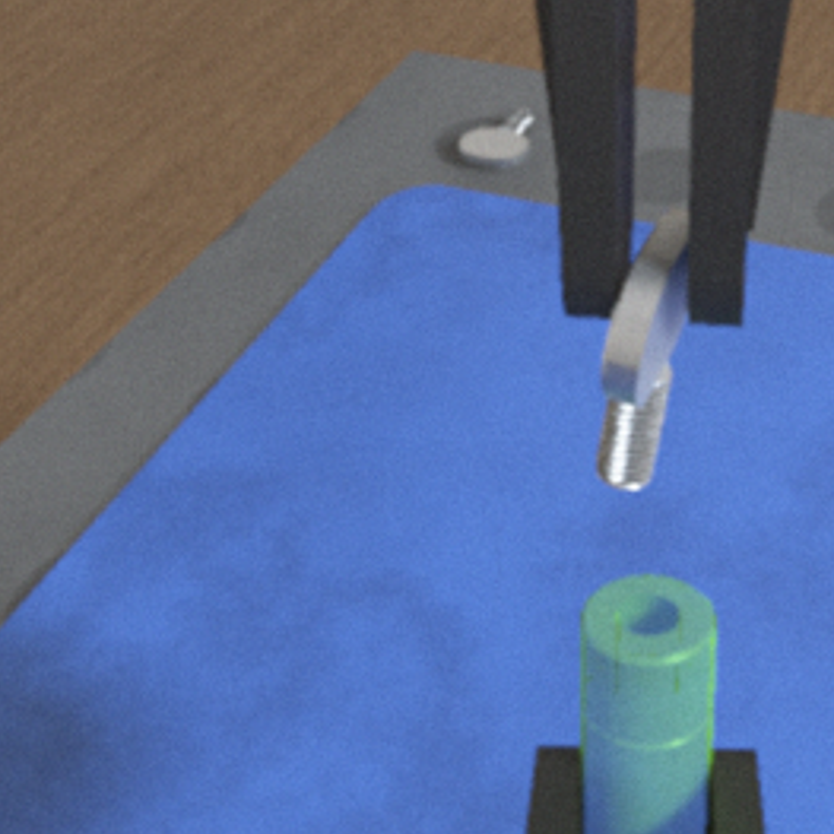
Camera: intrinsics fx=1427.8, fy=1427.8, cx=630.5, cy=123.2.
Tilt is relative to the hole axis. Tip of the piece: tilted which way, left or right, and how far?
9° to the left
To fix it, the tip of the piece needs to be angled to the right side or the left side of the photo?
It needs to be angled to the right side.
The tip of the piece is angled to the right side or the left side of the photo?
It is angled to the left side.
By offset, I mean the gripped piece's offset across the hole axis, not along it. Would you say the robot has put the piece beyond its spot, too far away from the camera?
Yes
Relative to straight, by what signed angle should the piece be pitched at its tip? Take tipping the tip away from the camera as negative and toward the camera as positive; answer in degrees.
+6°
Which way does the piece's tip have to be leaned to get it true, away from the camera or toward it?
Toward
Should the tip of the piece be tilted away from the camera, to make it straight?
No
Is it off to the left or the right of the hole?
left
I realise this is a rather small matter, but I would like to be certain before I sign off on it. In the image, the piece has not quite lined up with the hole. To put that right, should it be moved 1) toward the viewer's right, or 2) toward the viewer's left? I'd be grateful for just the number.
1
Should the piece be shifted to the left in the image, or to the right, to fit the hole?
It should be shifted to the right.
